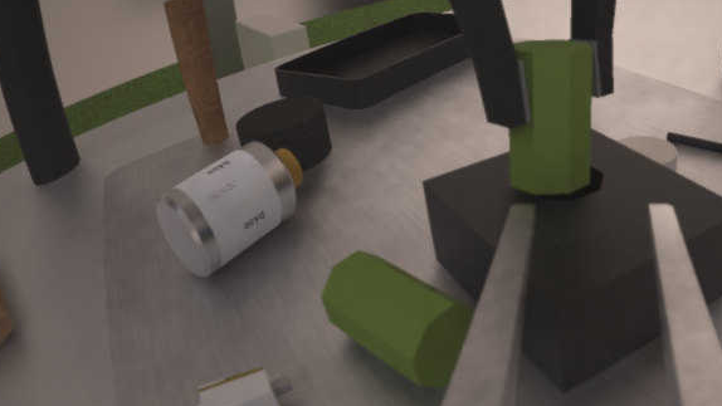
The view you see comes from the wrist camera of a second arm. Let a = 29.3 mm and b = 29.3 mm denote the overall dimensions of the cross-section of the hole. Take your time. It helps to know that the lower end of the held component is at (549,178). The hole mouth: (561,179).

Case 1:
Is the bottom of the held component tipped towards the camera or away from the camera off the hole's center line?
Towards

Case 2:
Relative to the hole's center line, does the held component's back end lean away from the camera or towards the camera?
Away

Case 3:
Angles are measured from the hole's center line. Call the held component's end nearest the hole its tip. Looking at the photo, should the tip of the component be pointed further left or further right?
It should be pointed further right.

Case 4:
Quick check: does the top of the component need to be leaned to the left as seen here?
Yes.

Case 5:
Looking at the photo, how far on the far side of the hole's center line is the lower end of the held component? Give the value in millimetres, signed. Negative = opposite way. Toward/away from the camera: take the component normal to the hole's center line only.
-4.2

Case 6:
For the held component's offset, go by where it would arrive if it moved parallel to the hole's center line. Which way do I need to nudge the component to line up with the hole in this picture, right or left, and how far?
Right, 4.4 mm

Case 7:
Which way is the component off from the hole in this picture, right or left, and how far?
Left, 4.4 mm
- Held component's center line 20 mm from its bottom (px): (549,124)
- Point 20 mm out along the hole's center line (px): (560,128)
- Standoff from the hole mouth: 2.7 mm
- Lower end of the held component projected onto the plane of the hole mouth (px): (549,185)
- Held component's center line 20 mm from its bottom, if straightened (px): (547,126)
